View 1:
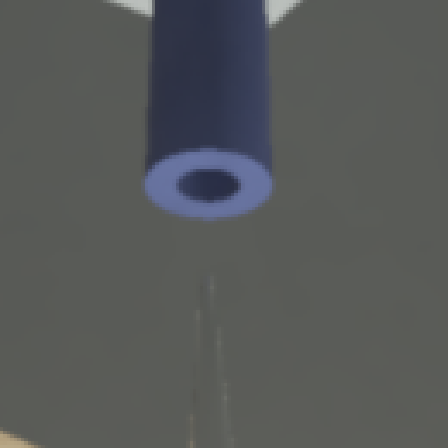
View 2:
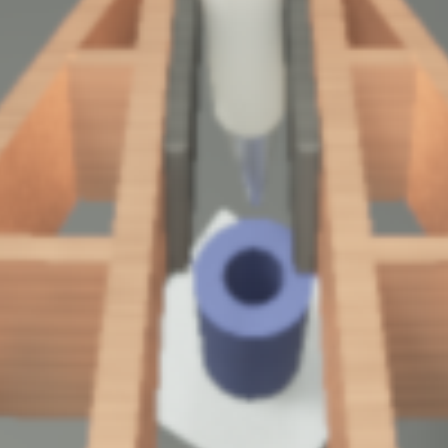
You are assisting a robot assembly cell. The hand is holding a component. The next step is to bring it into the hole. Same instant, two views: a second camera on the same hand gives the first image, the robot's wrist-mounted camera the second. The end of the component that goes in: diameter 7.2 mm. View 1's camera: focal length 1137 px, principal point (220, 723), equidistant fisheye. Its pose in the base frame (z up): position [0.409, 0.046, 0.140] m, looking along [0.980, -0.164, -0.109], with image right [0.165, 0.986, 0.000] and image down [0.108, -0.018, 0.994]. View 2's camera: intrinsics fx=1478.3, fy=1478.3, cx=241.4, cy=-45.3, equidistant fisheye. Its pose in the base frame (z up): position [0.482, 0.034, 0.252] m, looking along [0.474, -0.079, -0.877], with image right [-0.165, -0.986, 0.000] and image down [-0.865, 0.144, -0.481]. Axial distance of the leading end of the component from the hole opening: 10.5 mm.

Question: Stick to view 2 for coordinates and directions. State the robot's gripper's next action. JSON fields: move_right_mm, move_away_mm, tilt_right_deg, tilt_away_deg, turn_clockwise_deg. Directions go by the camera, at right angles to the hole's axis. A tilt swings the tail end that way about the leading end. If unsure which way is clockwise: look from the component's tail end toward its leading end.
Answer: {"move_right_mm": -0.1, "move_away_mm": -7.6, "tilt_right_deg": 2, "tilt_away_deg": 3, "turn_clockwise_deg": 0}
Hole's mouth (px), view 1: (208, 185)
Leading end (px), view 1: (206, 277)
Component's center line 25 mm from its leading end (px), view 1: (211, 442)
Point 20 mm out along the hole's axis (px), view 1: (207, 313)
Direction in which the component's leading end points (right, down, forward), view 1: [-0.03, -0.99, 0.15]
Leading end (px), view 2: (256, 200)
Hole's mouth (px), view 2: (253, 276)
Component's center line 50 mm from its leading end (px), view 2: (246, 61)
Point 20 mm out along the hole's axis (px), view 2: (254, 232)
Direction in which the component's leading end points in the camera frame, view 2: [0.03, 0.44, 0.90]
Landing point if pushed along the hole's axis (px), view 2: (255, 225)
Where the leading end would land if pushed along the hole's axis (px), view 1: (206, 214)
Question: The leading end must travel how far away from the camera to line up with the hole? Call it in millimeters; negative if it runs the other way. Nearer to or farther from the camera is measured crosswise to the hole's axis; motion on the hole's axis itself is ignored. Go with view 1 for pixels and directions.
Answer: -7.6
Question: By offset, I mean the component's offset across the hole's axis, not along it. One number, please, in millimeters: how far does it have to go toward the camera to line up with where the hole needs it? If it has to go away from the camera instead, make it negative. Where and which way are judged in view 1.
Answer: +7.6 mm
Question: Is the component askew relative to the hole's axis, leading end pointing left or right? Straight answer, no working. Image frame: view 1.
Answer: Left
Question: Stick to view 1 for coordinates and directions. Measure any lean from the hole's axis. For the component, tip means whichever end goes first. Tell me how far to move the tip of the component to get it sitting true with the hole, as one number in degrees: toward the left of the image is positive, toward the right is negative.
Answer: -2°
